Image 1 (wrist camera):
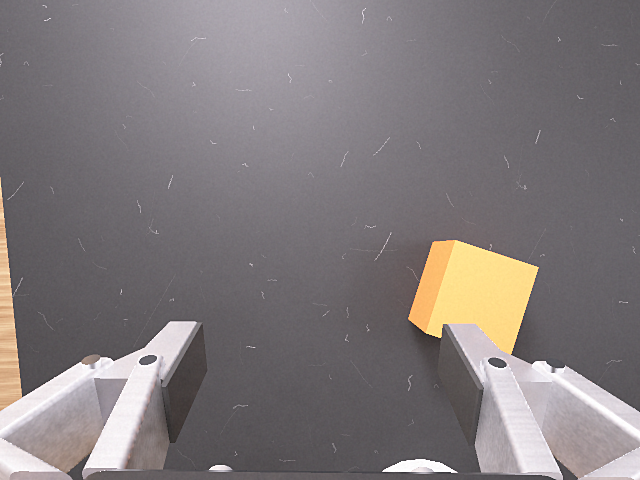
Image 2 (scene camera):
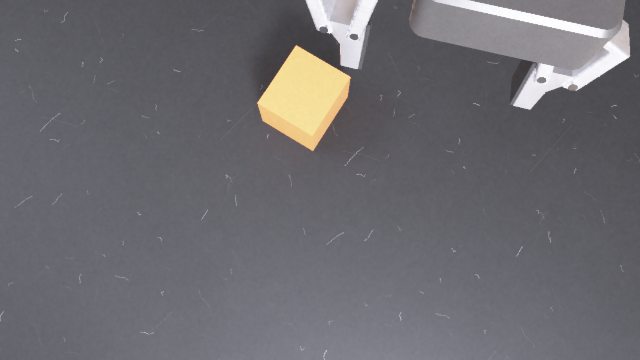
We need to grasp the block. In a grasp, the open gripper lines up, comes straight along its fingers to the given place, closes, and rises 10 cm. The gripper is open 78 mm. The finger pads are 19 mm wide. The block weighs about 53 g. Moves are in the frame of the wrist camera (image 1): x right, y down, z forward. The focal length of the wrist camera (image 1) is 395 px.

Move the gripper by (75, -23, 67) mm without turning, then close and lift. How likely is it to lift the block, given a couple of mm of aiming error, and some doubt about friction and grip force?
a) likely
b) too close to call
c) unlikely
a
